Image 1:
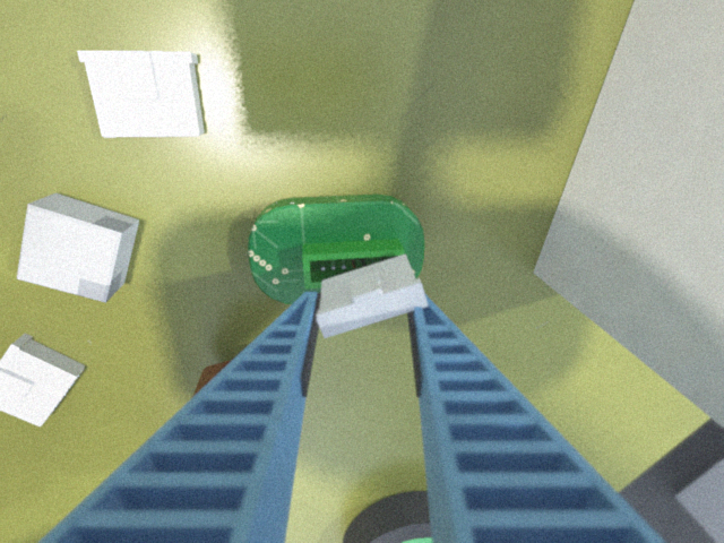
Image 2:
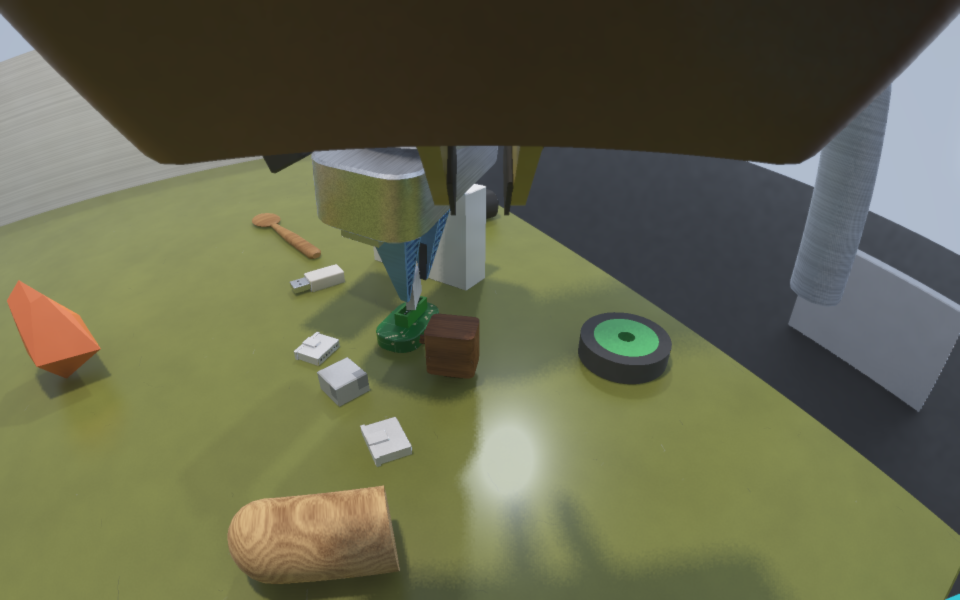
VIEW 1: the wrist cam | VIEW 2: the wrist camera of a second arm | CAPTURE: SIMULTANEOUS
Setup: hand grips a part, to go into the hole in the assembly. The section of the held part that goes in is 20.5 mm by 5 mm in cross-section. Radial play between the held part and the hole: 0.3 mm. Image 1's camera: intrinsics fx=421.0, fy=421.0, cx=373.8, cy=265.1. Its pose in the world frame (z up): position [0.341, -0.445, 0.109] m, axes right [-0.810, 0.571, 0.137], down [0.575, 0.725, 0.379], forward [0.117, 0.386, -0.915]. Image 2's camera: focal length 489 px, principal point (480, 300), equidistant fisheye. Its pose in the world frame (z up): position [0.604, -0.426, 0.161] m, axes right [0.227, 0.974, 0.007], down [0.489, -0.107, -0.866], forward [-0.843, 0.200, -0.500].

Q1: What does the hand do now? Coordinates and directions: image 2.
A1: Tilt the part's back end 3° farther from the camera, pivoting on its leading end. Roll it 17° clockwise, as seen from its back end. Move the part 2.3 mm left and 1.7 mm closer to the camera. Then guide it straight in.
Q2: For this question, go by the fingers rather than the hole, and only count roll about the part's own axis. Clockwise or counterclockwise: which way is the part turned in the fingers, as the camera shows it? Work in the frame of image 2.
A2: counterclockwise
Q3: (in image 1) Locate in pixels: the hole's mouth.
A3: (354, 269)
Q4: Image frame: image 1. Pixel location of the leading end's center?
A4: (366, 276)
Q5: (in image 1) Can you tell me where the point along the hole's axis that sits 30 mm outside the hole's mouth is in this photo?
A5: (371, 335)
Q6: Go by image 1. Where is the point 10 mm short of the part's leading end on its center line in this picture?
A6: (369, 295)
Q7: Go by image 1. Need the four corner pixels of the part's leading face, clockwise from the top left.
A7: (322, 280), (405, 253), (411, 272), (329, 297)
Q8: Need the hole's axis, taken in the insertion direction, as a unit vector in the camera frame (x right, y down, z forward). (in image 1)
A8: [-0.14, -0.38, 0.92]
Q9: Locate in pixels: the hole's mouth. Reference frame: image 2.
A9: (410, 305)
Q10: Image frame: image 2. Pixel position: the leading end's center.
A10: (414, 300)
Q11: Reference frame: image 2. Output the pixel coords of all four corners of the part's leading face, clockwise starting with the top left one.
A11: (413, 290), (421, 291), (415, 310), (406, 310)
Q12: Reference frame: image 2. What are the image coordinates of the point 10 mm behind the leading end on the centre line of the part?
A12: (412, 285)
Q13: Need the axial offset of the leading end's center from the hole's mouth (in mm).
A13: 2.1
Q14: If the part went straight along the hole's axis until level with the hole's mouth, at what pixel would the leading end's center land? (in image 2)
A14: (414, 303)
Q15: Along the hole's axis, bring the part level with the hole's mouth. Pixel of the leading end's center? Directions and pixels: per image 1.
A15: (365, 272)
